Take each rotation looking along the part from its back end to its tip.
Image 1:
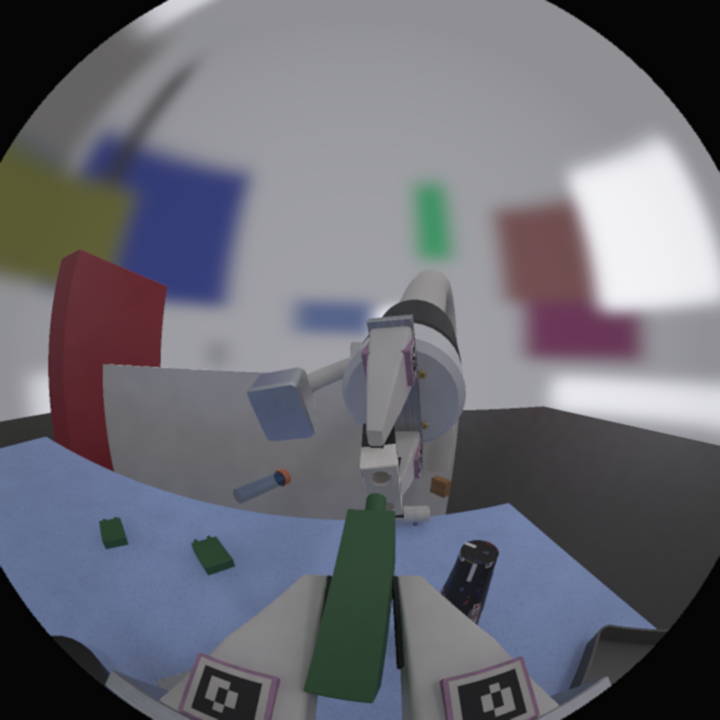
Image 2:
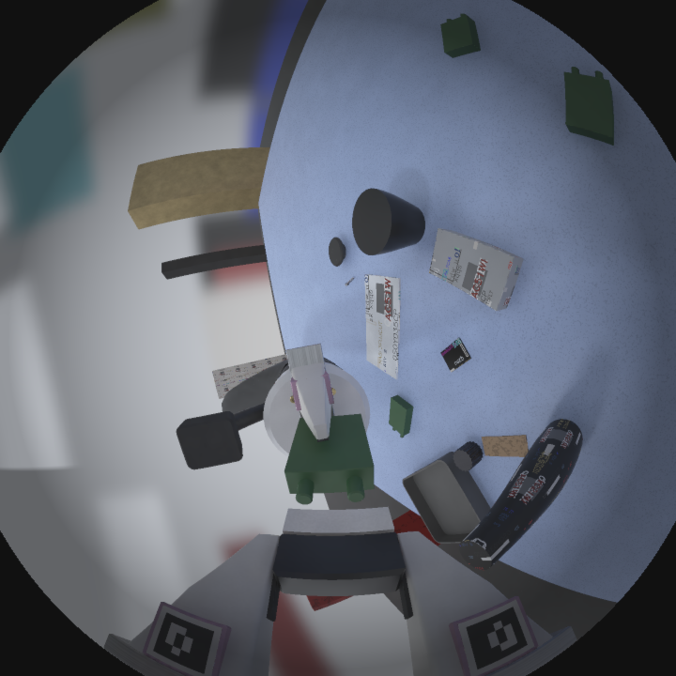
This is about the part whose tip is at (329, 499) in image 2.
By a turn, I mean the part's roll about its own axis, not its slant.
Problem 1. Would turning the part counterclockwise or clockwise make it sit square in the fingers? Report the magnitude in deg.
Clockwise, 5.7°

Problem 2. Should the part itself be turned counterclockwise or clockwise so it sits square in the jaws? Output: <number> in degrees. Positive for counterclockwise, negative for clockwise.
-5.7
